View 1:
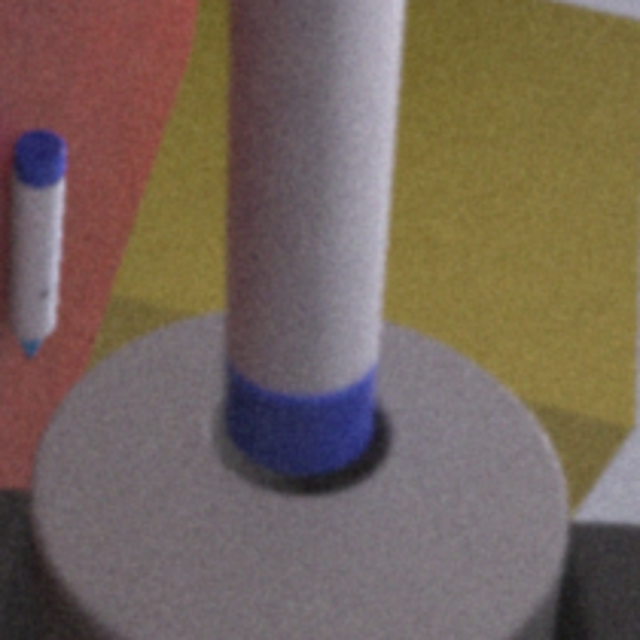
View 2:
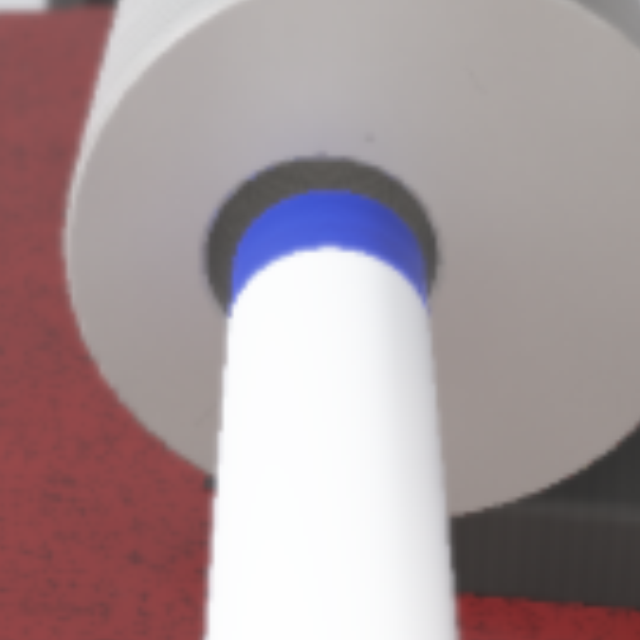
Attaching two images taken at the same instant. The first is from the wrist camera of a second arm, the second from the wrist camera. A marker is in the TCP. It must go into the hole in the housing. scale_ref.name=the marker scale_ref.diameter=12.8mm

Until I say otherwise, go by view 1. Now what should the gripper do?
It's lined up and straight, so slide it straight in.
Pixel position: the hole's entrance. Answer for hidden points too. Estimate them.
(299, 427)
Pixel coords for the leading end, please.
(296, 429)
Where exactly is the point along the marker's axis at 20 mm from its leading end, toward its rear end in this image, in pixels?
(305, 238)
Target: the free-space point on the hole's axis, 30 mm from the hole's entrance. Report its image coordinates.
(315, 129)
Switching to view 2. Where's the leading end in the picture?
(328, 267)
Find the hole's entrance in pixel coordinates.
(321, 263)
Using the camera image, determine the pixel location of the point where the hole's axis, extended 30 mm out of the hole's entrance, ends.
(322, 516)
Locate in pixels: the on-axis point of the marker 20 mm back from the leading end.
(330, 426)
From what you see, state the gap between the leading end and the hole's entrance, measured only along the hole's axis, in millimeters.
0.2
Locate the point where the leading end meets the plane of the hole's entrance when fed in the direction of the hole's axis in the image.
(328, 266)
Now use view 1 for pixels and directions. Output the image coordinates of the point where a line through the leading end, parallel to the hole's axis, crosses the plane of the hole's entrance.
(296, 430)
